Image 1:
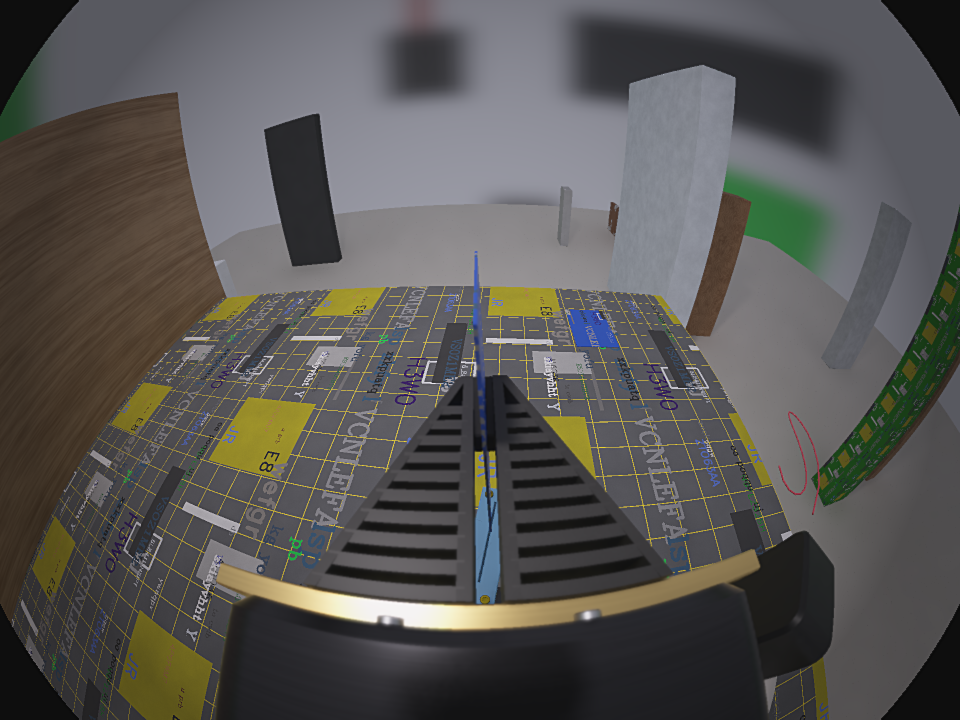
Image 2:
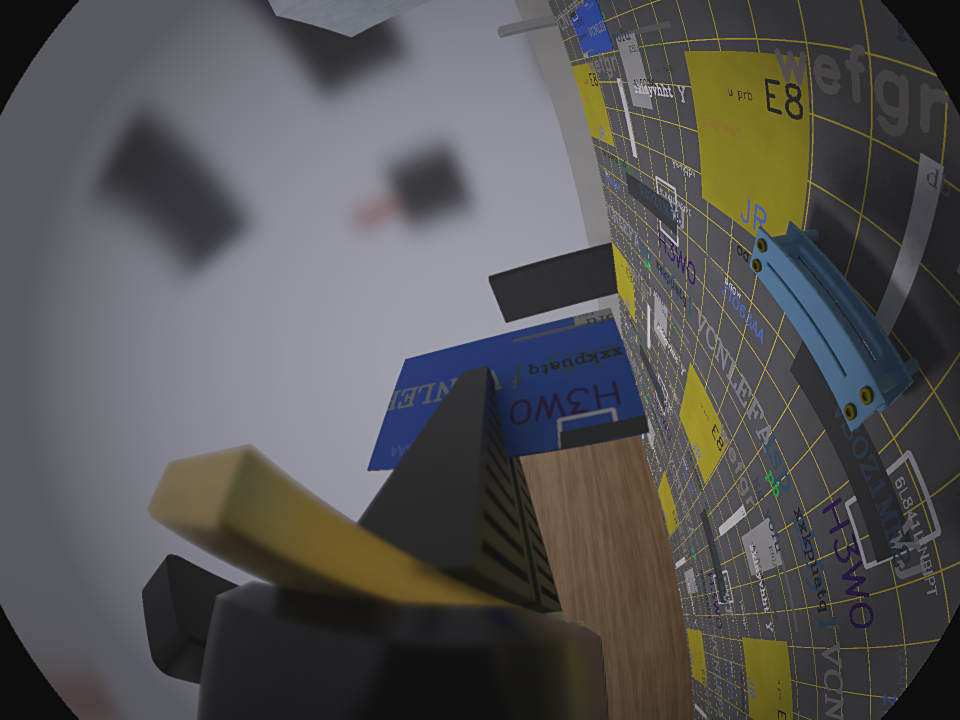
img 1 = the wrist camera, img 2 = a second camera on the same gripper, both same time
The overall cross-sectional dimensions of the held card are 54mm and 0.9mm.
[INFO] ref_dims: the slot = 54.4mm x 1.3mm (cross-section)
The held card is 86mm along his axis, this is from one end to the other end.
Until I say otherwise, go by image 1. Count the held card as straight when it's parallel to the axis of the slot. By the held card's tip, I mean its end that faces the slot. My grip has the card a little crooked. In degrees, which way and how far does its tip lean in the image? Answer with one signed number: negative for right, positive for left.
-2°

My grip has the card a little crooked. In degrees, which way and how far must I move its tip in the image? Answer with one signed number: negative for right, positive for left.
2°

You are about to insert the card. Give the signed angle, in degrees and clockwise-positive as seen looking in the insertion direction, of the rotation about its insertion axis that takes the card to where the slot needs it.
+12°

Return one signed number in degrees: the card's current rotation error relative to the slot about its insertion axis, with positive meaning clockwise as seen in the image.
-12

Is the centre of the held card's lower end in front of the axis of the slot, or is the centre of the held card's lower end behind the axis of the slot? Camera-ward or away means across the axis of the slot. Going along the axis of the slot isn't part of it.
Behind

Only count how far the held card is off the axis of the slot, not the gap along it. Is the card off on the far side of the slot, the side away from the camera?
Yes

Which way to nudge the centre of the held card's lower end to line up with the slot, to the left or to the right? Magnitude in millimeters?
Left, 0.5 mm

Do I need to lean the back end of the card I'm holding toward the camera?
Yes.

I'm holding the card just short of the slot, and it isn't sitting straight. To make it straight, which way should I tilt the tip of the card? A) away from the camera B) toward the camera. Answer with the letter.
A
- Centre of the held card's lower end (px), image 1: x=488, y=475
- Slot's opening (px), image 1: x=487, y=540
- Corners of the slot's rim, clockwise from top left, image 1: x=494, y=502, x=496, y=503, x=480, y=580, x=478, y=580
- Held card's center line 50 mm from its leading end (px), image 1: x=482, y=383
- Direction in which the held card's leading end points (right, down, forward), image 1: [0.06, 0.83, 0.56]
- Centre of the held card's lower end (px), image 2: x=628, y=358
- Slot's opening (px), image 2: x=805, y=313
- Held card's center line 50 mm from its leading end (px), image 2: x=475, y=391
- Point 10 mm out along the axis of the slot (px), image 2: x=787, y=318
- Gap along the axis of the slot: 72.2 mm
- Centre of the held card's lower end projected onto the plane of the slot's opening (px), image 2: x=802, y=307
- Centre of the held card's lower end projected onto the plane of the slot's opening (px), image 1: x=488, y=536

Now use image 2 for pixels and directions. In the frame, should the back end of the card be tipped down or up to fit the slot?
down

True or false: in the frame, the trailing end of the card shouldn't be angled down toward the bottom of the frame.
False
